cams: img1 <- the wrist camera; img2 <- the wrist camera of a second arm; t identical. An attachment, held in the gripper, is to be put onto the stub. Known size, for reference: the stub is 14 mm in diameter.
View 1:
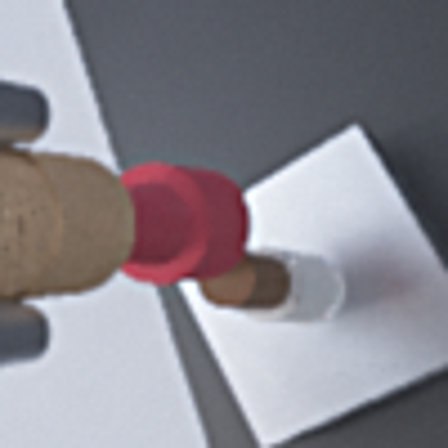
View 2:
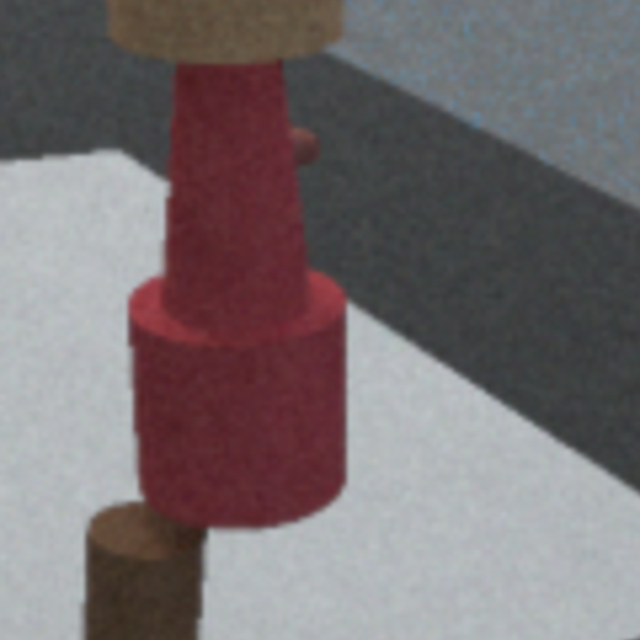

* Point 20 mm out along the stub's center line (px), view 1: [185, 273]
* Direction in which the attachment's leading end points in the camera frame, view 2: [0.00, 0.87, 0.50]
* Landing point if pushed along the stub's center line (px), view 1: [207, 226]
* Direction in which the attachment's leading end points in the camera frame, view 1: [0.59, 0.00, 0.81]
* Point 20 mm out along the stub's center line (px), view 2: [155, 373]
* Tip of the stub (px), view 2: [147, 529]
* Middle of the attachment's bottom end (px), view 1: [199, 224]
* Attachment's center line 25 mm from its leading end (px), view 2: [235, 285]
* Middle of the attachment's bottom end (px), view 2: [242, 480]
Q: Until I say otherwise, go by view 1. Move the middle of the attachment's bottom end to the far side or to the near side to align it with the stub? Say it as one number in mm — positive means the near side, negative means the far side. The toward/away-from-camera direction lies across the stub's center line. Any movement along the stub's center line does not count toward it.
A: +6.3
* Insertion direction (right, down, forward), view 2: [-0.10, 0.87, 0.48]
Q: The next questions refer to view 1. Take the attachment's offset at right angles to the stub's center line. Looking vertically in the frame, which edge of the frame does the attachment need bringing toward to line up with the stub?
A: The bottom edge
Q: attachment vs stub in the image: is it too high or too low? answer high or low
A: high
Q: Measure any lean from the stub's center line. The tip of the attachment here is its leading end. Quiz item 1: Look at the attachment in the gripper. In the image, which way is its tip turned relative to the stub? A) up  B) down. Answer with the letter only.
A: A
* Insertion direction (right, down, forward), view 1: [0.59, 0.10, 0.80]
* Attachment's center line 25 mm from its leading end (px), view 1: [148, 224]
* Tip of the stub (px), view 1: [224, 278]
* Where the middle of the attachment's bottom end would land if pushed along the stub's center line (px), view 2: [239, 510]
